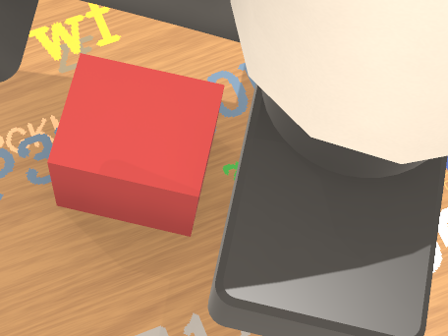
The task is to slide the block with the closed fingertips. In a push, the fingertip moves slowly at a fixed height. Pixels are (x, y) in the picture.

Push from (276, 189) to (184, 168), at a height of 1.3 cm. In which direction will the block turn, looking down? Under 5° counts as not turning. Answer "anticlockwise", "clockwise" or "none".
none
